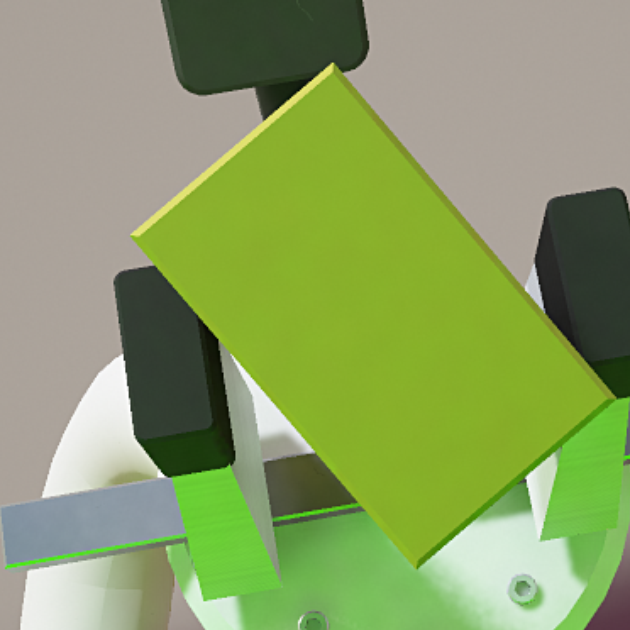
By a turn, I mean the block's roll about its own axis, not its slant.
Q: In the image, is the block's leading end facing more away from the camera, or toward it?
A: toward

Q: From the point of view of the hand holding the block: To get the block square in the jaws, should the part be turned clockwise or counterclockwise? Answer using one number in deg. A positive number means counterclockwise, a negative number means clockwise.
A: +30.6

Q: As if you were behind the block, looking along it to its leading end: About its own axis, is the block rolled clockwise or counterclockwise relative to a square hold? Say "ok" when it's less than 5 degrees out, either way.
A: clockwise
